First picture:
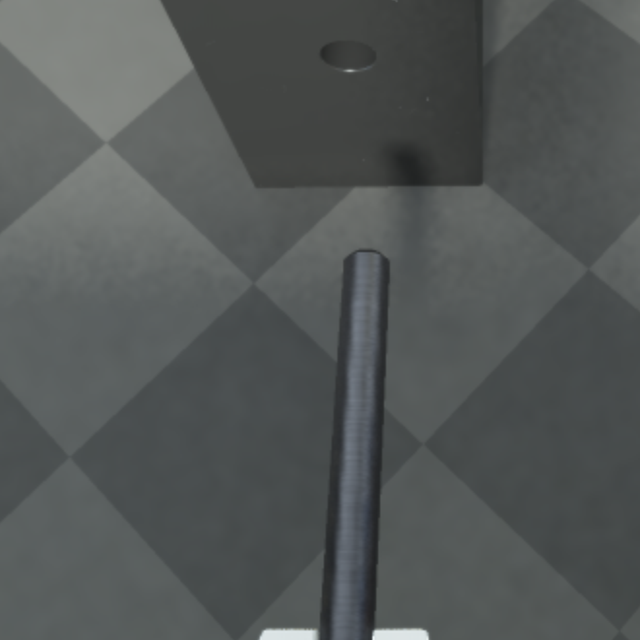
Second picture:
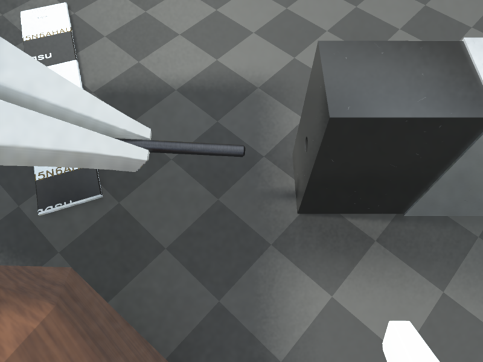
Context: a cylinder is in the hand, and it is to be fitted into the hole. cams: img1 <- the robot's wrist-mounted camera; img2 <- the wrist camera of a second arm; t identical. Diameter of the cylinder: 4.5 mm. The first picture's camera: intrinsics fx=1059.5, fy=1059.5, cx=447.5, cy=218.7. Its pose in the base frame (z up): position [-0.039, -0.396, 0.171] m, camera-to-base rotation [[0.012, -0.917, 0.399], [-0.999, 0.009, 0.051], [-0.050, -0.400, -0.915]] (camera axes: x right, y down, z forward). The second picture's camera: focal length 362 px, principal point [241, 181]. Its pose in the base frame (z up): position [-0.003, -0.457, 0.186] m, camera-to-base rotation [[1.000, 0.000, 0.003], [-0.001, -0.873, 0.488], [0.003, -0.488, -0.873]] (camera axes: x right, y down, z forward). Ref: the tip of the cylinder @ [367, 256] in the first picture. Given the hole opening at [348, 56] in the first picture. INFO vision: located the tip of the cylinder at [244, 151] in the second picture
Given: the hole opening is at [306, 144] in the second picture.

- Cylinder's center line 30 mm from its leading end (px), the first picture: [350, 575]
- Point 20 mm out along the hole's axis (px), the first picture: [338, 229]
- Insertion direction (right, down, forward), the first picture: [0.01, -0.92, 0.40]
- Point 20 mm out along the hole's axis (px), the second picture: [252, 144]
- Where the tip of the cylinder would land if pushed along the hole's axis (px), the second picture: [307, 151]
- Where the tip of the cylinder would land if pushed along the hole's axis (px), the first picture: [376, 55]
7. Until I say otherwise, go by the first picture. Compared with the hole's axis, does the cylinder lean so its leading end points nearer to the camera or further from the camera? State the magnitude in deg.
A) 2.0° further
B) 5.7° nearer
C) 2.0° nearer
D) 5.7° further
D
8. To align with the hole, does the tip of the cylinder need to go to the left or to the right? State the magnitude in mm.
Left, 2.9 mm
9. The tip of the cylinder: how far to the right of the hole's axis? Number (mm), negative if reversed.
+2.9
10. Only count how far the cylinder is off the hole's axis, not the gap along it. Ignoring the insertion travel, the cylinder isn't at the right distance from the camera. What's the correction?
Move it farther from the camera.
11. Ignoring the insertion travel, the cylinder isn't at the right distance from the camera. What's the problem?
It's too close to the camera.
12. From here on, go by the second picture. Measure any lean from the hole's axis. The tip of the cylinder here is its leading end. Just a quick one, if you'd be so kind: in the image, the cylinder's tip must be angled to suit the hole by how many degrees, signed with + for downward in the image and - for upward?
-2.9°
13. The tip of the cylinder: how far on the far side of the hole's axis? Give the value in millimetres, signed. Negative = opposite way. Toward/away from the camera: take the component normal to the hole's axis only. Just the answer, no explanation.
-1.9
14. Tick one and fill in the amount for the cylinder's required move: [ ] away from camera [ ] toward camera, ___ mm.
Away from camera, 1.9 mm
